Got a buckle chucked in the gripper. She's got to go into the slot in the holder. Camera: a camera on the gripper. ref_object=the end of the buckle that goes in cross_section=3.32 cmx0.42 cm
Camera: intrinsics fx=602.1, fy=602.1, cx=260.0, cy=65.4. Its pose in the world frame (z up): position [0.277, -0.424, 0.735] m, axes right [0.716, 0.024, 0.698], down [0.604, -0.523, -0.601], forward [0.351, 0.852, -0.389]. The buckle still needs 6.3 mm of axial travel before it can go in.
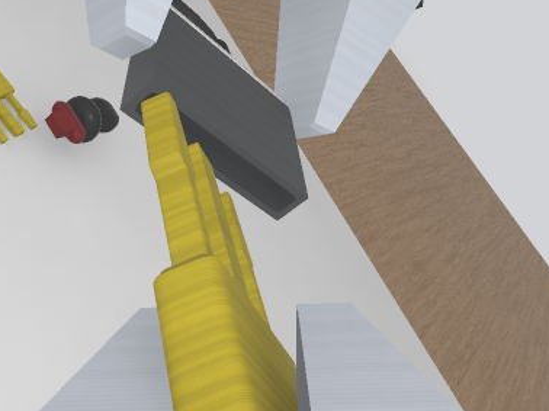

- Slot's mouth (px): (220, 156)
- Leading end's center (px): (191, 157)
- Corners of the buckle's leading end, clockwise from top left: (139, 102), (168, 91), (233, 200), (210, 209)
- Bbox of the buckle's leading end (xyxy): [139, 91, 233, 209]
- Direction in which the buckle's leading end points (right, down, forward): [-0.27, -0.65, 0.71]
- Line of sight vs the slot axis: 40 degrees
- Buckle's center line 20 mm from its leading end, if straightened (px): (189, 261)
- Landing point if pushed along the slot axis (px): (192, 132)

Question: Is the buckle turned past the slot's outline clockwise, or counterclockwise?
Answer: clockwise

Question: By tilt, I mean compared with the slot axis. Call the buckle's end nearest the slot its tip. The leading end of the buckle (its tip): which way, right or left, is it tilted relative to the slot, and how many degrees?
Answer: Left, 12°

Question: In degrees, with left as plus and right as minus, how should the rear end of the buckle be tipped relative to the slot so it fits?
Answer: +12°

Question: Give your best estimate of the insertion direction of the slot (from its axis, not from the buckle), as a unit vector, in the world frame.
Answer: [-0.08, 0.99, -0.07]

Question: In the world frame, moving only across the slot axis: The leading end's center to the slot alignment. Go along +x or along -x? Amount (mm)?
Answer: 7.0 mm +x

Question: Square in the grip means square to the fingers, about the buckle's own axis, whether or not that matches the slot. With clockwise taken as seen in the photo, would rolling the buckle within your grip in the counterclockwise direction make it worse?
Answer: Yes

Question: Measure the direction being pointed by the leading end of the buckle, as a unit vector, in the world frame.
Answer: [-0.34, 0.94, -0.07]

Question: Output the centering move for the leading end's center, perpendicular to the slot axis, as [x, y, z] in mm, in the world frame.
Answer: [7.0, 0.5, -0.9]

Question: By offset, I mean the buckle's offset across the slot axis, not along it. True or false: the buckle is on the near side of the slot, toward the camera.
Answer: True

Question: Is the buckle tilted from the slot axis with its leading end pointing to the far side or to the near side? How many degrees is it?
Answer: 10 degrees to the near side
